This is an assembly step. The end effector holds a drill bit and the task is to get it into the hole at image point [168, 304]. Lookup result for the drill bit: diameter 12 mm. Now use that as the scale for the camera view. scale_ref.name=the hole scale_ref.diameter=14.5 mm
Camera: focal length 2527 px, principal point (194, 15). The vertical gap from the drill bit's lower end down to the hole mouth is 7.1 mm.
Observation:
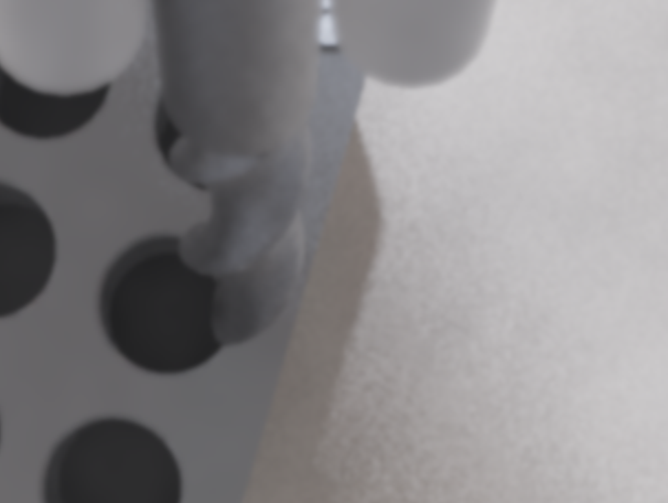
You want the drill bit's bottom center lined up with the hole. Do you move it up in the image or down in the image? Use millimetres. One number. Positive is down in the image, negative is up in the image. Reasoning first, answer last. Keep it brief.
Bottom at (242, 291), hole at (168, 304)
Gap along the axis ≈ 7.1 mm
Pushed straight in, it lands at (241, 294)
Its miss has a component of 10.1 px up in the image
Scale that way ≈ 9.55 px/mm
Offset = 10.1 / 9.55 = 1.1 mm
=> 1.1
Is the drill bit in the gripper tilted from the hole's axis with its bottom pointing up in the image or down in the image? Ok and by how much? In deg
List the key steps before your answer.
Bottom at (242, 291)
50 mm back along its center line: (239, 149)
If it were straight, that would be at (252, 263)
The difference has a component of 115.4 px up in the image
At about 11.97 px/mm, that's 115.4 / 11.97 = 9.6 mm
Its upper end leans asin(9.6 / 50) = 11° that way, so its bottom points down in the image
=> down, 11°
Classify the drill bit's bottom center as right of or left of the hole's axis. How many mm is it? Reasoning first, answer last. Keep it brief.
Bottom at (242, 291), hole at (168, 304)
Gap along the axis ≈ 7.1 mm
Pushed straight in, it lands at (241, 294)
Its miss has a component of 73.0 px right
Scale that way ≈ 9.49 px/mm
Offset = 73.0 / 9.49 = 7.7 mm
=> right, 7.7 mm
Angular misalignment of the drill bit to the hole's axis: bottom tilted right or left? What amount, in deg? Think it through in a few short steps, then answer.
Bottom at (242, 291)
50 mm back along its center line: (239, 149)
If it were straight, that would be at (252, 263)
The difference has a component of 12.1 px left
At about 11.96 px/mm, that's 12.1 / 11.96 = 1.0 mm
Its upper end leans asin(1.0 / 50) = 1° that way, so its bottom points right
=> right, 1°
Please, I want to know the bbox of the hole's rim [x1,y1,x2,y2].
[99, 236, 236, 373]
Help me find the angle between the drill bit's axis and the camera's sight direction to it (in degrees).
14°
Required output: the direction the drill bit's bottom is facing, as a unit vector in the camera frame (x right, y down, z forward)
[0.02, 0.34, 0.94]
